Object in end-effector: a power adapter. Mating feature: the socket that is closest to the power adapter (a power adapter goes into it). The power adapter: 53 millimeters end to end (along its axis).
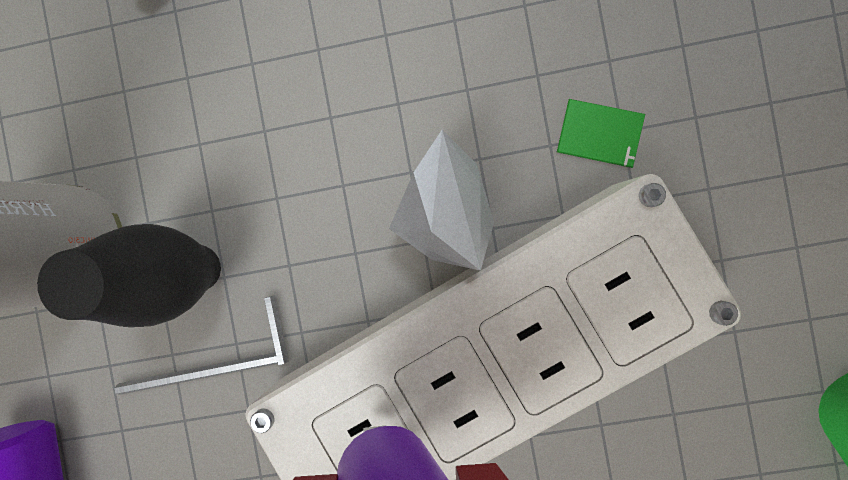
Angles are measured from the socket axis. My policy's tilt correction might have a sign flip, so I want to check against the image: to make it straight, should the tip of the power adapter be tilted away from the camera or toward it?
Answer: The tip should be tilted toward the camera.
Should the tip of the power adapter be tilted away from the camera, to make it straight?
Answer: No
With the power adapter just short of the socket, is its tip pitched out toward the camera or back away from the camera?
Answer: Back away from the camera
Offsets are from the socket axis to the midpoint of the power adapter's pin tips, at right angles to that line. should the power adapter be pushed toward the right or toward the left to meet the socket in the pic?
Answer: toward the left
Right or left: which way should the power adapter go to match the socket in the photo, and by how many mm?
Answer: Left, 1.9 mm
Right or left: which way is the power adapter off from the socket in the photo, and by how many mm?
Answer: Right, 1.9 mm
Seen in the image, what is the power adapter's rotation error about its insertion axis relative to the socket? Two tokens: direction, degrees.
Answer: clockwise 29.3
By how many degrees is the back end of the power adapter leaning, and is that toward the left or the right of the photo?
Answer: 12.5°, toward the right.
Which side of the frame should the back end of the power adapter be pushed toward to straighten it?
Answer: Left
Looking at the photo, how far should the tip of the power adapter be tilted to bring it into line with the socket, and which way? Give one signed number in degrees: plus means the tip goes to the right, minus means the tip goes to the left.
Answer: 12.5°
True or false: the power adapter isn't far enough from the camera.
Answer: True
